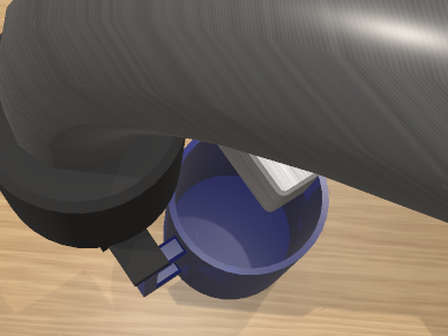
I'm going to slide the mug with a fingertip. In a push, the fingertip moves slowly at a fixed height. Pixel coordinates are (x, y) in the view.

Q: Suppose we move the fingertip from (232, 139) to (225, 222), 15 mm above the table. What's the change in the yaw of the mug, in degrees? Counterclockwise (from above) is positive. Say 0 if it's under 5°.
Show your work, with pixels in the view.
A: In the view, it goes mostly down.
The center of mass is at (227, 225). Projected to the push's height, it's at (223, 234).
The push's line passes through the center of mass.
Pushing down, through the center of mass, slides it with almost no turn.
Answer: 0
